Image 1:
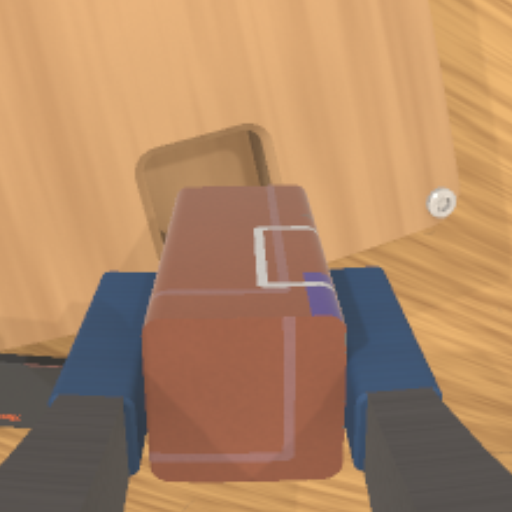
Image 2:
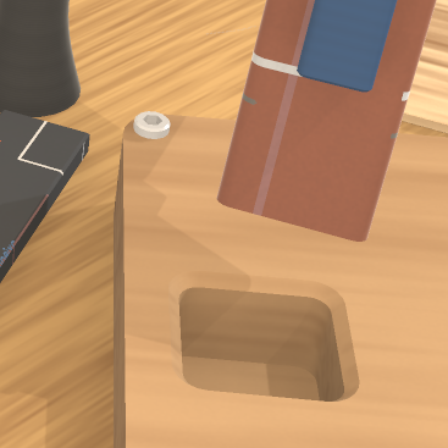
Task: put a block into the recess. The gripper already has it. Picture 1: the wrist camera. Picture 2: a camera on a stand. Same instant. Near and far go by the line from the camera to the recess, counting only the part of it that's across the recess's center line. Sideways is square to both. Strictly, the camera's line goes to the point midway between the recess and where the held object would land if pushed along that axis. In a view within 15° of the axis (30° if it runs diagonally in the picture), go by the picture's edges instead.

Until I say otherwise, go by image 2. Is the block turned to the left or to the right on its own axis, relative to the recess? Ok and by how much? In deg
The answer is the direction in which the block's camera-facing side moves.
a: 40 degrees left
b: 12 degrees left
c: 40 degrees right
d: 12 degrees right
b

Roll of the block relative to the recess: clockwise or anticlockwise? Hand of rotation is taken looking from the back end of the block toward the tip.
clockwise

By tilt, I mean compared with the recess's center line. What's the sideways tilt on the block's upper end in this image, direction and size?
Right, 4°

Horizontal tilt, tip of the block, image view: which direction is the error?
Left

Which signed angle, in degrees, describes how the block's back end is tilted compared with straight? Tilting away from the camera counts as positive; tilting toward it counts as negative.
+12°

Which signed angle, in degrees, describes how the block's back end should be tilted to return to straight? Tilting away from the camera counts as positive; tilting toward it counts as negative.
-12°

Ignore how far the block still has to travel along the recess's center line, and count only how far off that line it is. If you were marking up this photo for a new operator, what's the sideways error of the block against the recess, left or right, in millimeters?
Right, 1.5 mm

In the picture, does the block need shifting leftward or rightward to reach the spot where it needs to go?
It needs shifting leftward.

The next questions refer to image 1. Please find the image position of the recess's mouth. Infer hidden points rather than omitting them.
(214, 200)

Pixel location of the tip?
(242, 247)

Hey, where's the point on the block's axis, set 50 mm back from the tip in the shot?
(245, 384)

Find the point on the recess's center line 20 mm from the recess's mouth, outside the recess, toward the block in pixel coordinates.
(234, 236)

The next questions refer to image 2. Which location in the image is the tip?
(296, 194)

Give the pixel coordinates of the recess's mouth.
(260, 332)

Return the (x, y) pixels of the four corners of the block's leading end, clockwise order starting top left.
(232, 148), (372, 185), (366, 244), (214, 203)

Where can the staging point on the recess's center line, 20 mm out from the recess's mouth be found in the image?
(278, 236)

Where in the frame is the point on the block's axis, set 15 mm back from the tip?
(320, 106)

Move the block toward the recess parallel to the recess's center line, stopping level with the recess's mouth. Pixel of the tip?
(270, 334)

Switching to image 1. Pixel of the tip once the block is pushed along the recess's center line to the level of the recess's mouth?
(213, 194)

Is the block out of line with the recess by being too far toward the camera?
Yes

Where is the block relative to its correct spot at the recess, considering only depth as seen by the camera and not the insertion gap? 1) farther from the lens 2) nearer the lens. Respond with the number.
2
